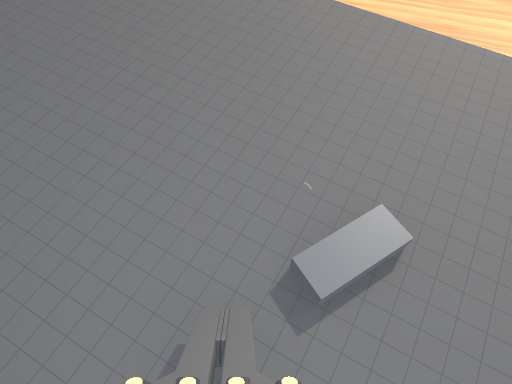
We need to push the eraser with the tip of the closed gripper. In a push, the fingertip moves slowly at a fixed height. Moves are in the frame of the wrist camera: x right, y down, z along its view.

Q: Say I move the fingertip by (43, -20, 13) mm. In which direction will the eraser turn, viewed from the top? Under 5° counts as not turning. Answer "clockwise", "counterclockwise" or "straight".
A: straight
